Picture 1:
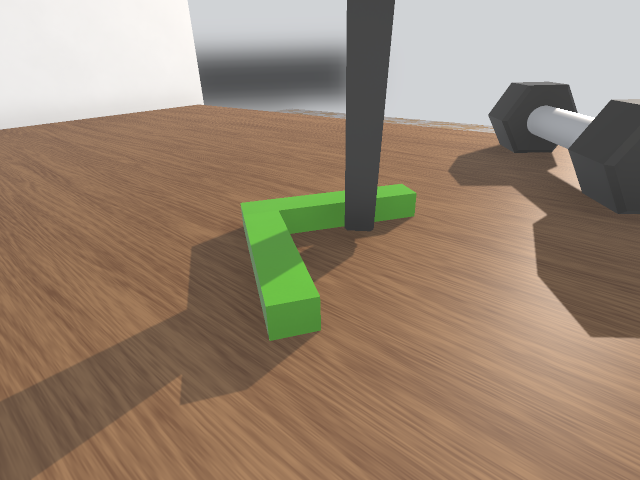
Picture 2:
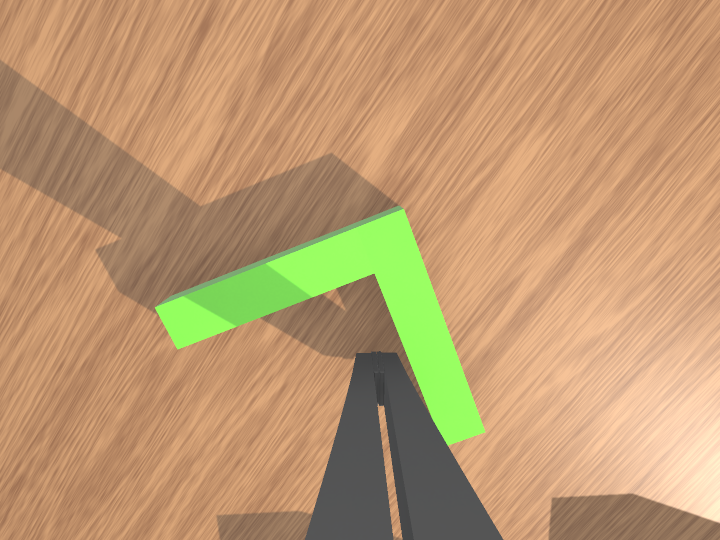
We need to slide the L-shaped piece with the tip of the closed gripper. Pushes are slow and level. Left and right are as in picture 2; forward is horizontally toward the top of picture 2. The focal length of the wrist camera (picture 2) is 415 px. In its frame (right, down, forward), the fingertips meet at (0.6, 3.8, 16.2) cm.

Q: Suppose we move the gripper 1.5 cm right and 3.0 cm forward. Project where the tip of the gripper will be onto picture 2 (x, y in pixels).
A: (415, 292)

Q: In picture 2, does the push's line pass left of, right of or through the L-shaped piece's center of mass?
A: Right of it

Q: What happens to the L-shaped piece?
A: It slides, and turns counterclockwise by about 25° (seen from above).
